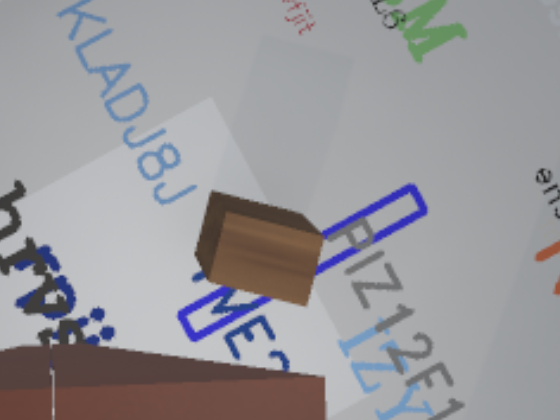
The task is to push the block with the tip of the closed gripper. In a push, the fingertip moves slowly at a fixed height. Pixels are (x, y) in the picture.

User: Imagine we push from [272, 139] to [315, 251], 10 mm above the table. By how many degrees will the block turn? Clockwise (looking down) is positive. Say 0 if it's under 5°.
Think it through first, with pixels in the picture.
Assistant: In the picture, it goes mostly down.
The center of mass is at [256, 246].
The push's line passes right of the center of mass.
Pushing down, right of the center of mass, turns it clockwise.
Answer: 32
